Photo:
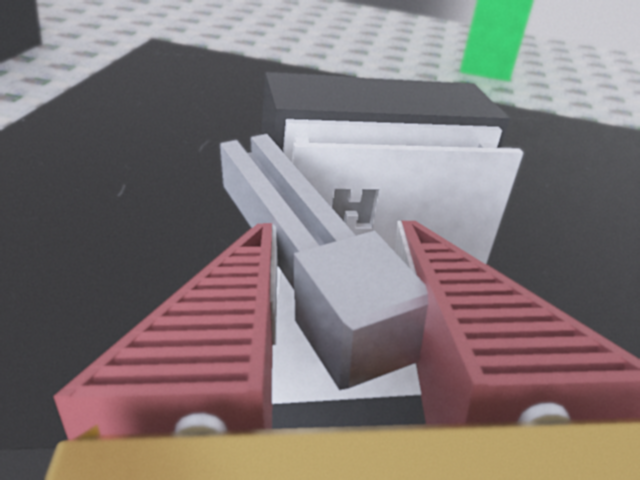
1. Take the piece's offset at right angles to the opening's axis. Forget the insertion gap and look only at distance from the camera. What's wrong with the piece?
Too close to the camera.
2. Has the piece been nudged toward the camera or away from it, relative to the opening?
Toward it
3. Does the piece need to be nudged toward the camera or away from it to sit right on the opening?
Away from it
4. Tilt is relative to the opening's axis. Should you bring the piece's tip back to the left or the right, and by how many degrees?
The right, 14.9°
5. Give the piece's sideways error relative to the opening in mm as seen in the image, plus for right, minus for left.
-19.8 mm
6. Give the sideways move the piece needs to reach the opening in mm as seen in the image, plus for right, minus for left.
+19.8 mm
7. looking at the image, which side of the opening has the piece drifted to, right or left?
left
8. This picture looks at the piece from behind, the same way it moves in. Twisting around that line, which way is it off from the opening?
Counterclockwise.
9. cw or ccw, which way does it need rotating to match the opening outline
cw
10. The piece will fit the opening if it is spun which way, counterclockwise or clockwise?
clockwise
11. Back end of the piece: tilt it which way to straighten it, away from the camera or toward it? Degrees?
Toward the camera, 6.0°
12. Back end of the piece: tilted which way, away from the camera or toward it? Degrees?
Away from the camera, 6.0°
